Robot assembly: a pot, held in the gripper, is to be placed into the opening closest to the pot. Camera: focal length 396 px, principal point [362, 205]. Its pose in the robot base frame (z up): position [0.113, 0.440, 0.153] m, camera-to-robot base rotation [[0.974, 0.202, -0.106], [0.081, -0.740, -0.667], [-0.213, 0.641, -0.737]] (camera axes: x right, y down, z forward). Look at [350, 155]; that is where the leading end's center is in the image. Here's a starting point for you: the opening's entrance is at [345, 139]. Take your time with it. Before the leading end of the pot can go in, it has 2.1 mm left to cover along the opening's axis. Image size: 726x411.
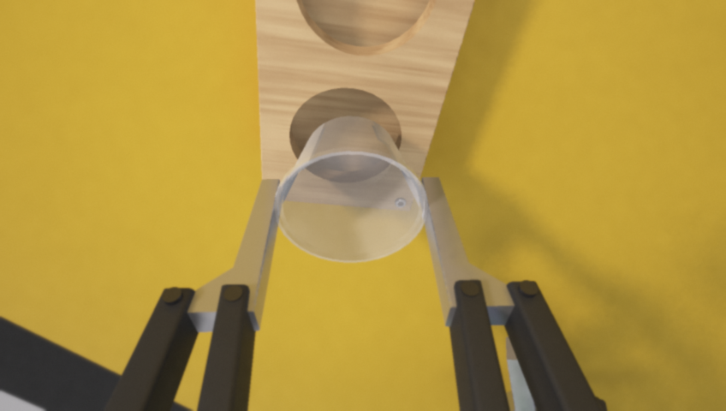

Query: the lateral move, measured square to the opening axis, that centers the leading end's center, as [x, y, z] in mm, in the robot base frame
[-2.1, 5.7, 0.6]
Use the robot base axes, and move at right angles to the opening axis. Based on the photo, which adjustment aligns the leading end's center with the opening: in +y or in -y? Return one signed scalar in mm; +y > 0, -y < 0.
6
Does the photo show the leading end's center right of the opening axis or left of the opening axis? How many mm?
right, 2 mm
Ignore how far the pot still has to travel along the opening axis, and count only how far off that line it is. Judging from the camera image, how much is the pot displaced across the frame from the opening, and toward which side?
2 mm toward the right
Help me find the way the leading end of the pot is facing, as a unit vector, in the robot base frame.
[-0.24, 0.01, -0.97]
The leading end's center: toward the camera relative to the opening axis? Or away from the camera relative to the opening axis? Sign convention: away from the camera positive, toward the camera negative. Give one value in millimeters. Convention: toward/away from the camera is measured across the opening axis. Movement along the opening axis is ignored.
6
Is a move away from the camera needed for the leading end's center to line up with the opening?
no
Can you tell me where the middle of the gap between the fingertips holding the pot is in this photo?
[351, 188]
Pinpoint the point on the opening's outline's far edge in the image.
[346, 182]
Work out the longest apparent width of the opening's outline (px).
112 px
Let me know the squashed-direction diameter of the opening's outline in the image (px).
94 px
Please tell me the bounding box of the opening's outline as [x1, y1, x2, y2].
[289, 87, 401, 182]
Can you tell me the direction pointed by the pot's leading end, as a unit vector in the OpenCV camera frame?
[-0.03, -0.68, 0.73]
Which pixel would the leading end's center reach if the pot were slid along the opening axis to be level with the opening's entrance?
[350, 152]
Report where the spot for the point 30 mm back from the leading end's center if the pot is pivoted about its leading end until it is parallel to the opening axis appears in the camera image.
[351, 209]
